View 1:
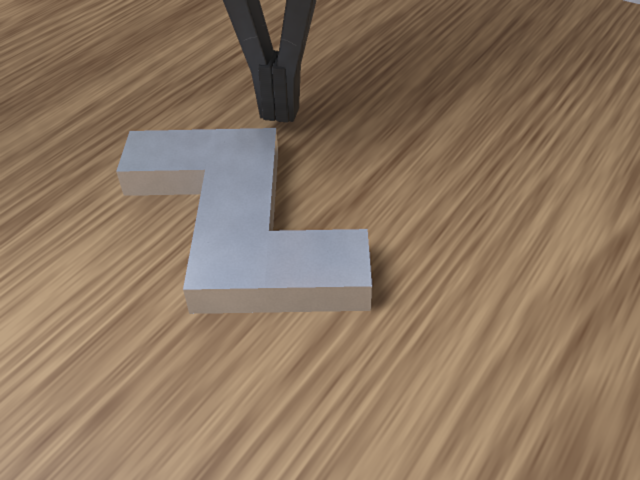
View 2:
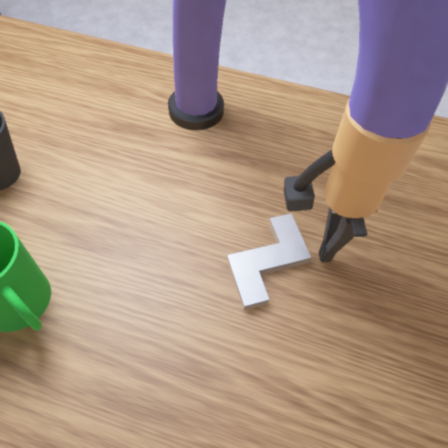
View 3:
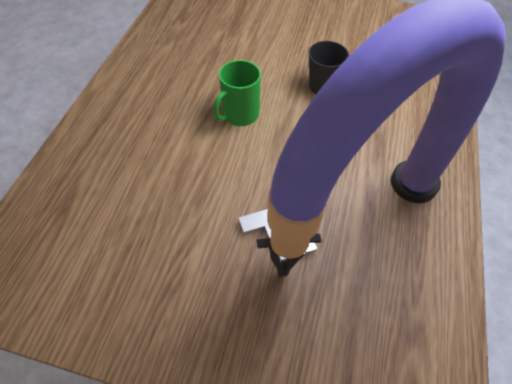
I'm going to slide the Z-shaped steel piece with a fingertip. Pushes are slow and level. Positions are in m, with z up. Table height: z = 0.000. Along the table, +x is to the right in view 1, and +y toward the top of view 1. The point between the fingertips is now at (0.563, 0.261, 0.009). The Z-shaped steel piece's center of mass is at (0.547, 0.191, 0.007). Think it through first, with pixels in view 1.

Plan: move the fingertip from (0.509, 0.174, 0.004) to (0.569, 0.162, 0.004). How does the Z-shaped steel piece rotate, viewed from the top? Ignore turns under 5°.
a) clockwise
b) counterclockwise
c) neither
Center of mass: (237, 211)
Path: (141, 245) to (285, 265)
Looking along the push, its line passes 0.024 m right of the center of mass.
Pushing on the right turns it counterclockwise.
Answer: b
